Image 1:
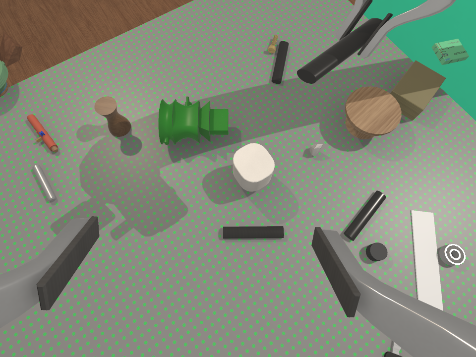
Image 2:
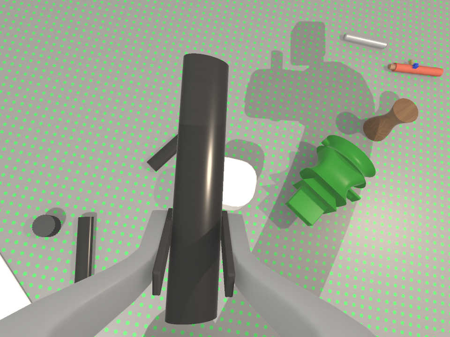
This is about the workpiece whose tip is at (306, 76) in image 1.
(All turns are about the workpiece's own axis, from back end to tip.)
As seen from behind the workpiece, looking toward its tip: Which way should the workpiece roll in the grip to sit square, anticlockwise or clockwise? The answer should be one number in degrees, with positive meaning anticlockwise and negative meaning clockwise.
+22.1
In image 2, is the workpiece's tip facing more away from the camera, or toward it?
Away
